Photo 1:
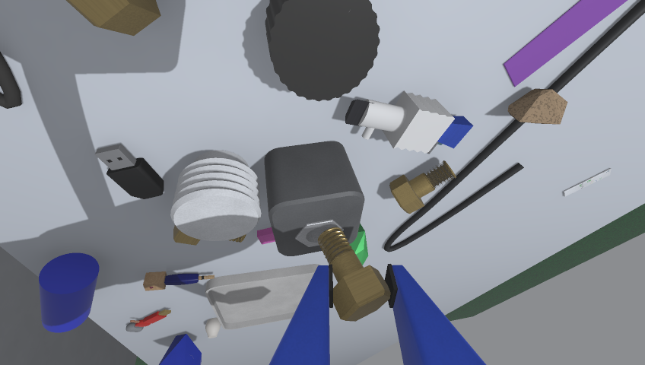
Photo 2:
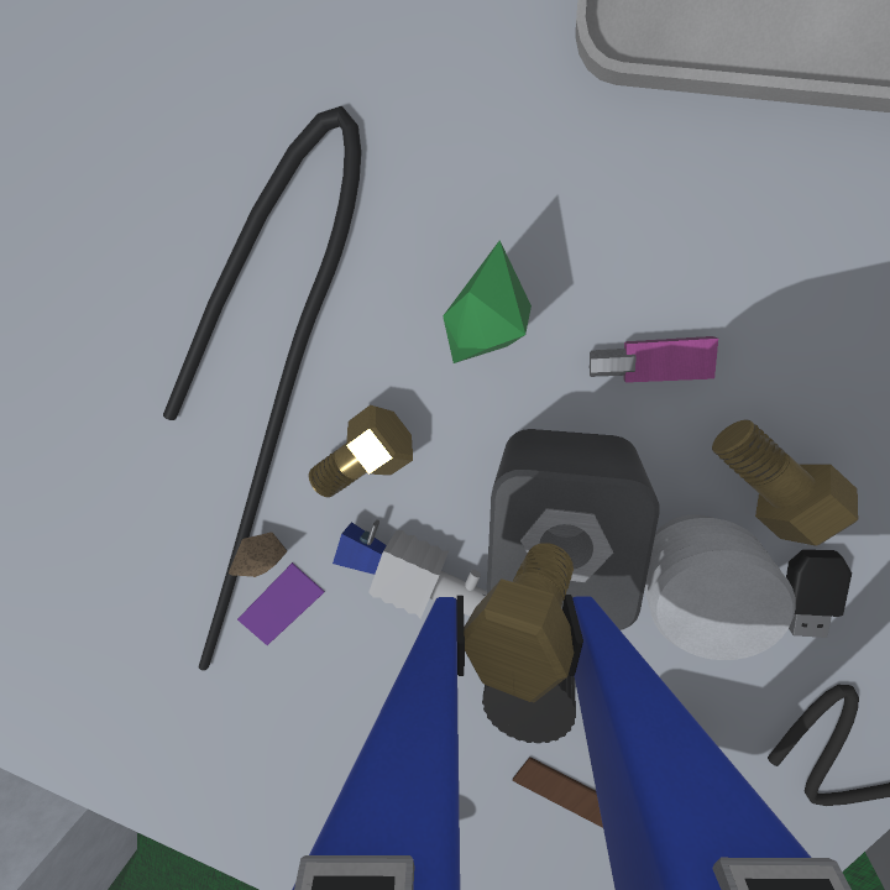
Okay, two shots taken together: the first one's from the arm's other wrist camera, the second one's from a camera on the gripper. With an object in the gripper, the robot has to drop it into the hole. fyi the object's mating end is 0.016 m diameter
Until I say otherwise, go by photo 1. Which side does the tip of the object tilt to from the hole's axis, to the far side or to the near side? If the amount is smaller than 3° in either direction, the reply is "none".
none
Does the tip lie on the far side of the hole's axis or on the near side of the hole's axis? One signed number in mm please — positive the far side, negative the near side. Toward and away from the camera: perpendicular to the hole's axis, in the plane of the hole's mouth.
-3.6
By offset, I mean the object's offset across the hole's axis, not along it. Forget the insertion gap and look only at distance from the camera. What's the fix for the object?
Move it away from the camera.
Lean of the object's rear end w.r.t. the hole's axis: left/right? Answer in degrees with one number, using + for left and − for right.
-12
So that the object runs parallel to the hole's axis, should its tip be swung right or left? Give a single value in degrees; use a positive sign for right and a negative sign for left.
12
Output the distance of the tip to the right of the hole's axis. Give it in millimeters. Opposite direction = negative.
5.3
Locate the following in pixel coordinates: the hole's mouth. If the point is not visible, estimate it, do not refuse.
[320, 234]
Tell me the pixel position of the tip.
[329, 235]
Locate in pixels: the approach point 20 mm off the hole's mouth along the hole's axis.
[327, 266]
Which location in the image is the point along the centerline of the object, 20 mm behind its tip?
[345, 264]
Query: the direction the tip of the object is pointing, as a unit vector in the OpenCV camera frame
[-0.41, -0.66, 0.63]
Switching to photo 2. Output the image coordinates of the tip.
[549, 562]
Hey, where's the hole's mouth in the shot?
[565, 547]
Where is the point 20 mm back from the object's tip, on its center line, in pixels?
[533, 600]
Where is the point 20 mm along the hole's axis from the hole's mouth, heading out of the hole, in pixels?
[566, 584]
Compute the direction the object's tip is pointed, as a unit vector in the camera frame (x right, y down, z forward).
[0.43, -0.34, 0.84]
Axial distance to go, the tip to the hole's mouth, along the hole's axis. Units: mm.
3.7 mm
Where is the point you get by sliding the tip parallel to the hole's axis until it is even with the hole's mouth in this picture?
[550, 556]
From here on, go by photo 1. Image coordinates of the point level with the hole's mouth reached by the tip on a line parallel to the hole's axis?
[328, 229]
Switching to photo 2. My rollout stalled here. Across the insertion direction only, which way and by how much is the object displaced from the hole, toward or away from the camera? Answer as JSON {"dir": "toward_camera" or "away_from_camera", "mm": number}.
{"dir": "away_from_camera", "mm": 3.8}
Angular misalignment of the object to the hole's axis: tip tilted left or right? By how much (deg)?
right, 12°
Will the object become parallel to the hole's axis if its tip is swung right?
no
